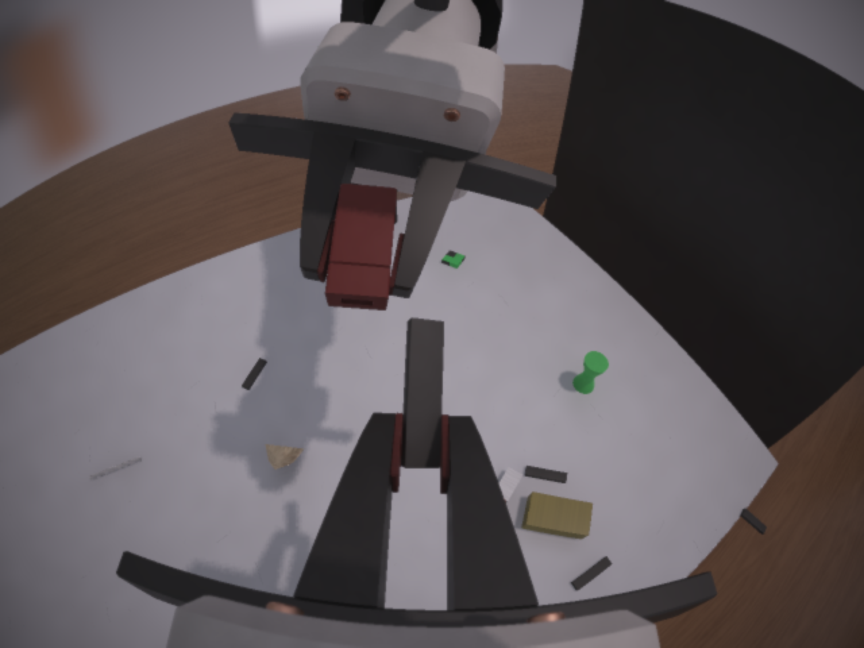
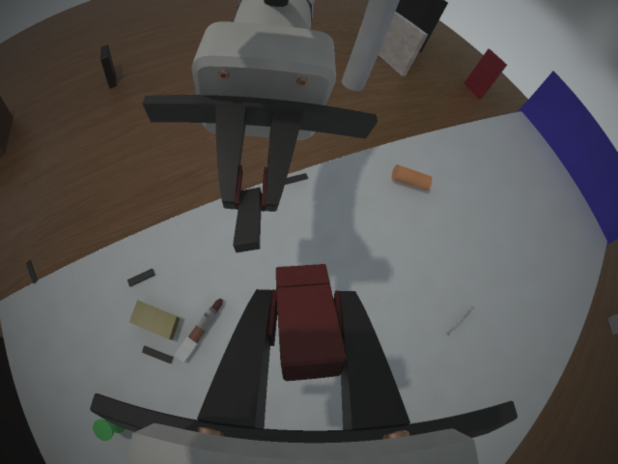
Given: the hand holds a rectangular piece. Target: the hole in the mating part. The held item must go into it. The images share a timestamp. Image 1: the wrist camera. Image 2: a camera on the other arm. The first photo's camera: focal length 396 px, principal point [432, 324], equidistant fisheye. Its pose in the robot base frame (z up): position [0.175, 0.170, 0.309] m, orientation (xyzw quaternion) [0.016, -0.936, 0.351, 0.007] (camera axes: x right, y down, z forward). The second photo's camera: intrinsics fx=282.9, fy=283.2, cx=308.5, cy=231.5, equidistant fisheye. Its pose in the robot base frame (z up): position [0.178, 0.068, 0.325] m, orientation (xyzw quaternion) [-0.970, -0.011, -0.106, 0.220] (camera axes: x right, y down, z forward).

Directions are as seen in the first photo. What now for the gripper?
Turn the rectangular piece 8 degrees counterclockwise, as seen from its rear end. Shift the rectangular piece 19 mm left and 9 mm away from the camera. Then push it straight in.
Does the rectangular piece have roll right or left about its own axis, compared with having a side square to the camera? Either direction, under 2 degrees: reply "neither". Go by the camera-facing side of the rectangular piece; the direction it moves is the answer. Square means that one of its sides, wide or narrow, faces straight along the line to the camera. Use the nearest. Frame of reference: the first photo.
Right
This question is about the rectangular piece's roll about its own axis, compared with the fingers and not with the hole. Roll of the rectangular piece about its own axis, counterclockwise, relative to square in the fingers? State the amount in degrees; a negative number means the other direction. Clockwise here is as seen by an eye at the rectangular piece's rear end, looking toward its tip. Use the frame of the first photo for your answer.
-16
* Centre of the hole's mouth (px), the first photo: [356, 302]
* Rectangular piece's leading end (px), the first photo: [425, 321]
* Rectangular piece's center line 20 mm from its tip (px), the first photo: [422, 400]
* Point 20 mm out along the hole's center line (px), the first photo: [351, 373]
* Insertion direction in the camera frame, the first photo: [0.03, -0.96, 0.26]
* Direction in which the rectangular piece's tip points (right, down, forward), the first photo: [0.03, -0.96, 0.26]
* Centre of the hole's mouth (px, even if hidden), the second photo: [300, 277]
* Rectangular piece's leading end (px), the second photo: [246, 247]
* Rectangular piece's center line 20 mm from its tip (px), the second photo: [249, 213]
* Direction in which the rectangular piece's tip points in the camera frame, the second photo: [0.11, 0.63, -0.77]
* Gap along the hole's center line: 7 mm
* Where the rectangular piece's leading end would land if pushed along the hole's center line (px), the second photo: [245, 261]
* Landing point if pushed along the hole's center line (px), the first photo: [426, 296]
